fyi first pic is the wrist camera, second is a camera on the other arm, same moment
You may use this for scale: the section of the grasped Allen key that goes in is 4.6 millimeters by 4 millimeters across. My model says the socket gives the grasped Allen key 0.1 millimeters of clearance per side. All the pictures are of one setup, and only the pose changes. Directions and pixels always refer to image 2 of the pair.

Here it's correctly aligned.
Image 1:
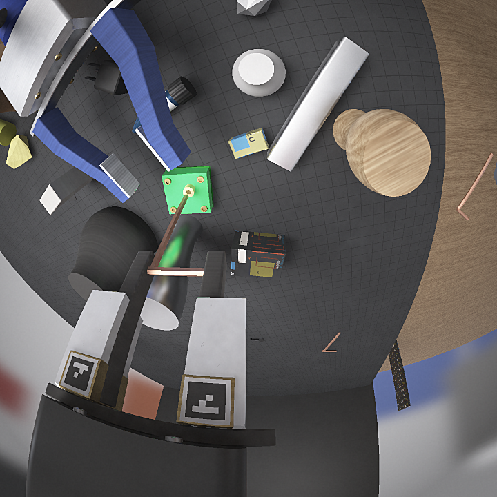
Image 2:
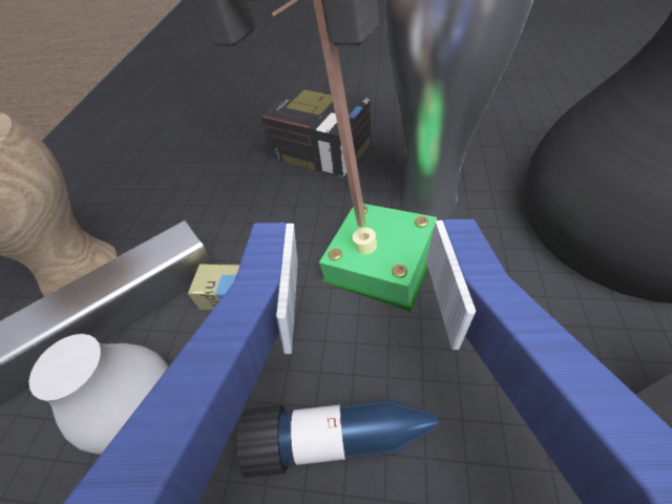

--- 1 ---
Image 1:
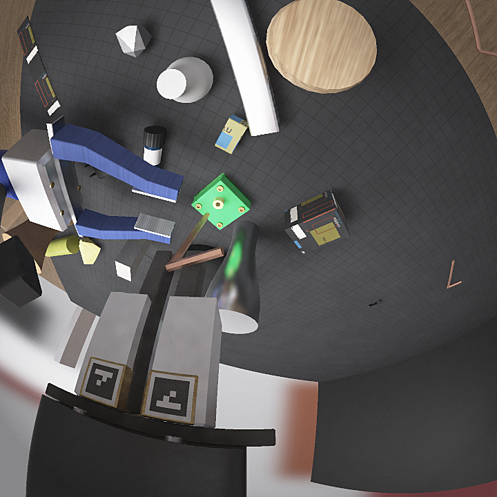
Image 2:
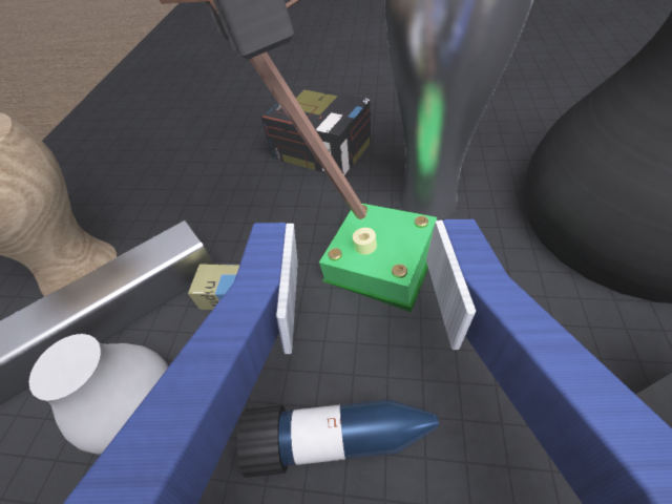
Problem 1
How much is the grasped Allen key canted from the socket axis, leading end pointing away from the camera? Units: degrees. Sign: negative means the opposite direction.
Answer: 6
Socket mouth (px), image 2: [363, 236]
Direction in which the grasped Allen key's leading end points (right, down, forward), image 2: [0.42, 0.50, 0.76]
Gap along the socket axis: 18 mm

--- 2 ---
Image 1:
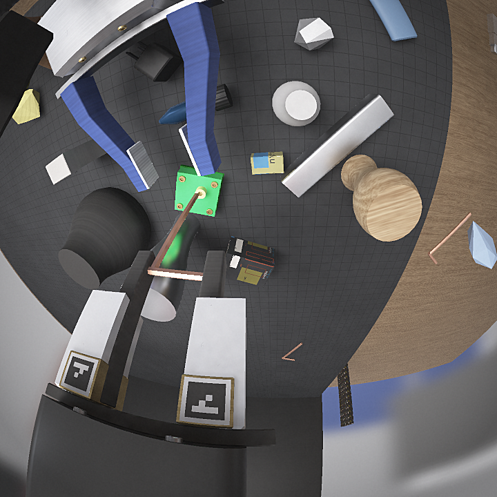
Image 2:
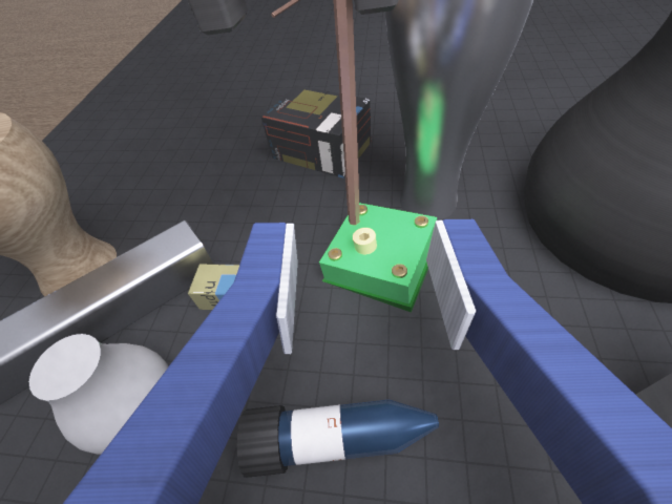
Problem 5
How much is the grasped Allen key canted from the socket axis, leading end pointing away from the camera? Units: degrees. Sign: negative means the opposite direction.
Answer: 1
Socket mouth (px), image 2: [363, 236]
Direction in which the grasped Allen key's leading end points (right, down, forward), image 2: [0.07, 0.65, 0.76]
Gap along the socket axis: 16 mm
